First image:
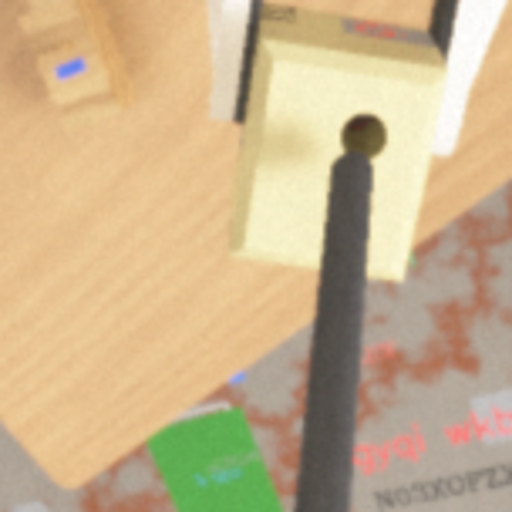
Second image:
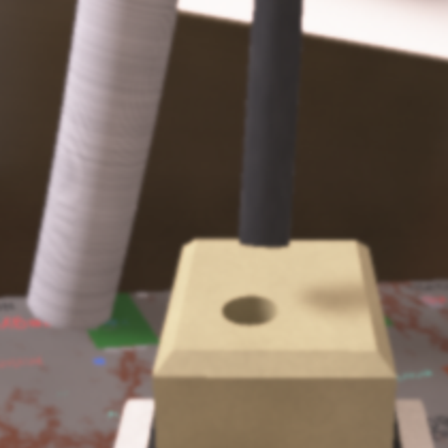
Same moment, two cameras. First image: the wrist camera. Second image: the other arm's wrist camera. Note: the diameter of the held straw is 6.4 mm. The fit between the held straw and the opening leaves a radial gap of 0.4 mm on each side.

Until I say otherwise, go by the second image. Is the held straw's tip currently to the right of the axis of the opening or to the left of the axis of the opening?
right

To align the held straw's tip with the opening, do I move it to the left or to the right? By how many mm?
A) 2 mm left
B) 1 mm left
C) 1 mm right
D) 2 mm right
A

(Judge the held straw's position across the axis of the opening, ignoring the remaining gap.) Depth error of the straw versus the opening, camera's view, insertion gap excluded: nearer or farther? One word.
farther

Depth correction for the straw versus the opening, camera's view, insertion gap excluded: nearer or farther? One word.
nearer

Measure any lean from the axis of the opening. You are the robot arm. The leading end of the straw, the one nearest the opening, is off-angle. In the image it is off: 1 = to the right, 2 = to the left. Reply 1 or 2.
2

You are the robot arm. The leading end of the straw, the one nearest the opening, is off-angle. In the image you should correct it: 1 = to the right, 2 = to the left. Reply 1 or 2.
1

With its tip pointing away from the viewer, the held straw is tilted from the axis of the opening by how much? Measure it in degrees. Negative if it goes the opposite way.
-19
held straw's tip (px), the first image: (352, 171)
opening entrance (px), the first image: (363, 137)
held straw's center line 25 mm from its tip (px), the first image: (342, 282)
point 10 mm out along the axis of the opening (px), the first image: (369, 156)
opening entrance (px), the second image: (250, 310)
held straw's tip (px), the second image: (264, 244)
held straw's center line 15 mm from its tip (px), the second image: (271, 125)
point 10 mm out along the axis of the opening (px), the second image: (249, 238)
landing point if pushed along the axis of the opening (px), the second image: (264, 297)
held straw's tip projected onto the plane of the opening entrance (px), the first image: (348, 156)

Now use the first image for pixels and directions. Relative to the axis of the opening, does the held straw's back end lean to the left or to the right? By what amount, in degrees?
left, 11°
